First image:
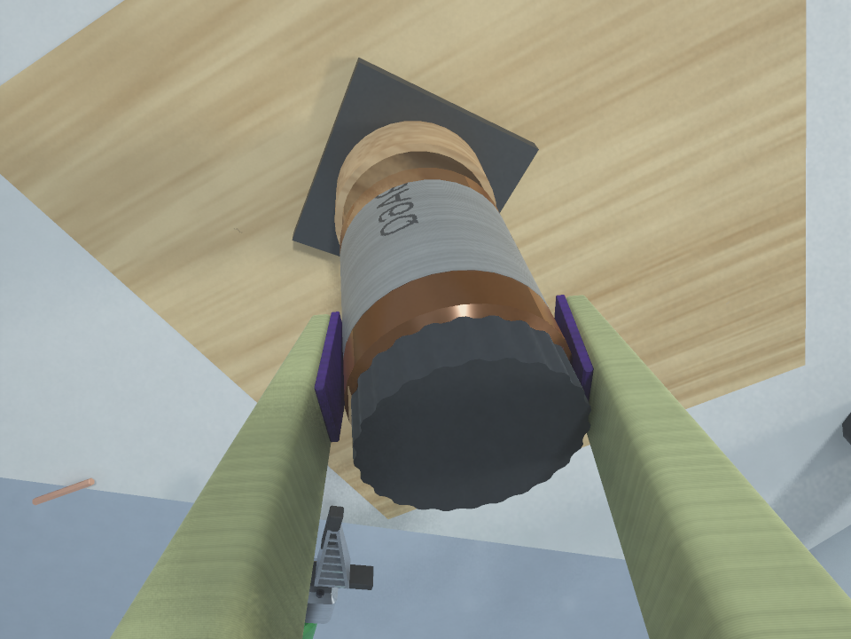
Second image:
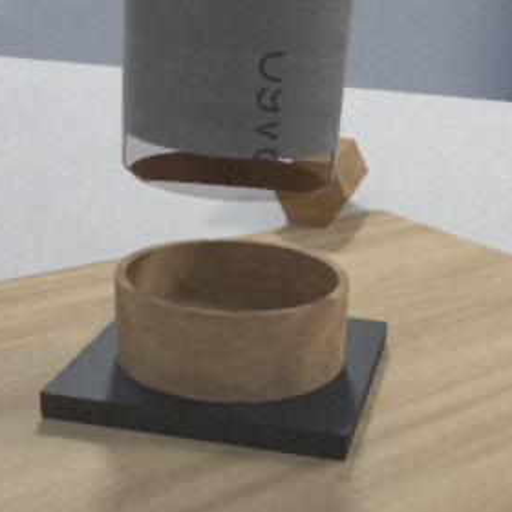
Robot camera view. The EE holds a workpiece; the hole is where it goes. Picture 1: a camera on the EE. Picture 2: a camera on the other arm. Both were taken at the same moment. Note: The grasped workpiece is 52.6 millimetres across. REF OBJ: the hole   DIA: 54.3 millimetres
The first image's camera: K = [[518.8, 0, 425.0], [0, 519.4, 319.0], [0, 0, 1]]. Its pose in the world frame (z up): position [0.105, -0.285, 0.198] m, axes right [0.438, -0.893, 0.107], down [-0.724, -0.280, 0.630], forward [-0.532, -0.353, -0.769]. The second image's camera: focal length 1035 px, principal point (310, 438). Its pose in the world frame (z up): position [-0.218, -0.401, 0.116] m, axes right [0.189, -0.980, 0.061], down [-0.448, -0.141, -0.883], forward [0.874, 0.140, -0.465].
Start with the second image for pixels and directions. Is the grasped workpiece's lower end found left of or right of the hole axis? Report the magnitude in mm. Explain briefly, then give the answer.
Leading end at (228, 174), hole at (233, 273)
Gap along the axis ≈ 23.5 mm
Pushed straight in, it lands at (226, 265)
Its miss has a component of 7.1 px left
Scale that way ≈ 3.9 px/mm
Offset = 7.1 / 3.9 = 1.8 mm
Final answer: 1.8 mm left
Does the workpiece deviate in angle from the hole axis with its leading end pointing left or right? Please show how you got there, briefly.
Leading end at (228, 174)
30 mm back along its center line: (236, 47)
If it were straight, that would be at (231, 47)
The difference has a component of 4.6 px right
At about 4.26 px/mm, that's 4.6 / 4.26 = 1.1 mm
Its tail end leans asin(1.1 / 30) = 2° that way, so its leading end points left
Final answer: Left
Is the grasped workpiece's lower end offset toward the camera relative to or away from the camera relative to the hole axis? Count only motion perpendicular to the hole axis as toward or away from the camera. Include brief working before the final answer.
The second image: leading end at (228, 174), hole at (233, 273)
The first image: leading end at (421, 242), hole at (416, 223)
Let g be the gap along the axis, d the offset away from the second image's camera, and s the offset to the right in the second image
s ≈ -1.8 mm
In the second image it looks 24.1 mm out along the axis: 0.95 g + 0.32 d = 24.1
In the first image it looks 6.2 mm out along the axis: 0.49 g - 0.82 d + 0.31 s = 6.2
Solving: g = 23.4 mm, d = 5.8 mm
Final answer: Away
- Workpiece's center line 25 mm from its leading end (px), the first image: (433, 287)
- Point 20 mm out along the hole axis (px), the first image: (422, 252)
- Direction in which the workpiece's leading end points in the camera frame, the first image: [-0.14, -0.64, 0.76]
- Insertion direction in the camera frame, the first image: [-0.11, -0.63, 0.77]
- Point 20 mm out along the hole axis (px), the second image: (235, 195)
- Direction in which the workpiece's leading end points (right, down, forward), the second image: [-0.10, 0.88, 0.46]
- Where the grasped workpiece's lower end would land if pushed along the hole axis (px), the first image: (414, 208)
